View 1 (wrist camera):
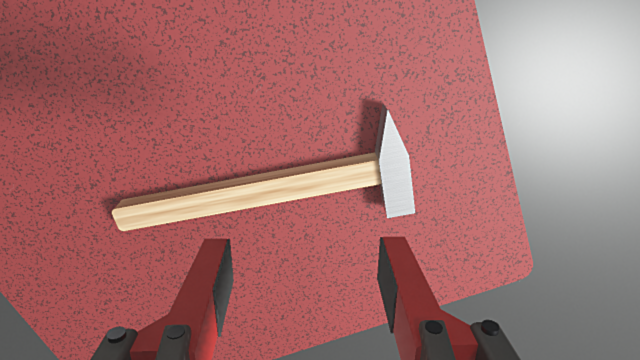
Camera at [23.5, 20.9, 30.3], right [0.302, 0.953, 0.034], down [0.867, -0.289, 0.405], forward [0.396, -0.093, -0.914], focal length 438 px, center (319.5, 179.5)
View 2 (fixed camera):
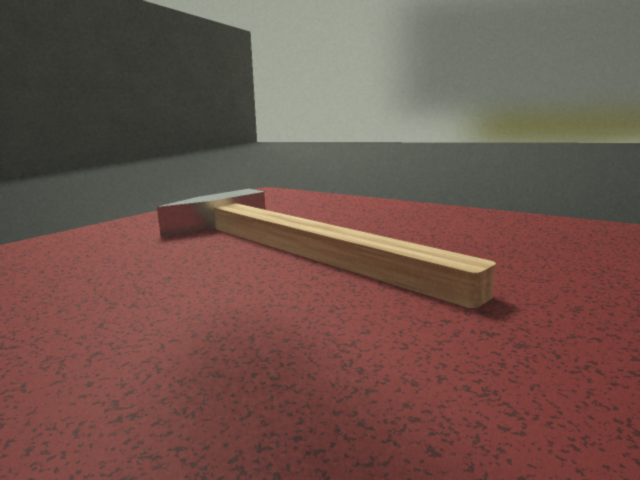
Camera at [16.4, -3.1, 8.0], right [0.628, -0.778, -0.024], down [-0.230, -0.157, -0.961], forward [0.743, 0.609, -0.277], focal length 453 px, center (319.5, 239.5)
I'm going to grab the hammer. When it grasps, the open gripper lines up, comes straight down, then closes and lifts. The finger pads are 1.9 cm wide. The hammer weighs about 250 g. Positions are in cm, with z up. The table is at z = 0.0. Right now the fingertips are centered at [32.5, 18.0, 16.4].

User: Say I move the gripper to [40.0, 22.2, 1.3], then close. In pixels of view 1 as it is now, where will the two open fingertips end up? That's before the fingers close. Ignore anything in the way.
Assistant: [352, 209] and [425, 208]

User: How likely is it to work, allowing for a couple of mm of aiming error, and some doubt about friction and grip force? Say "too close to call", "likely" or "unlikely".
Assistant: likely

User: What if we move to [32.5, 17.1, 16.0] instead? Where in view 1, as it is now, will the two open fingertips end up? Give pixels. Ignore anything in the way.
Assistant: [212, 259] and [354, 257]

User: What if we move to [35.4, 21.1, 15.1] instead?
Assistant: [332, 277] and [461, 275]
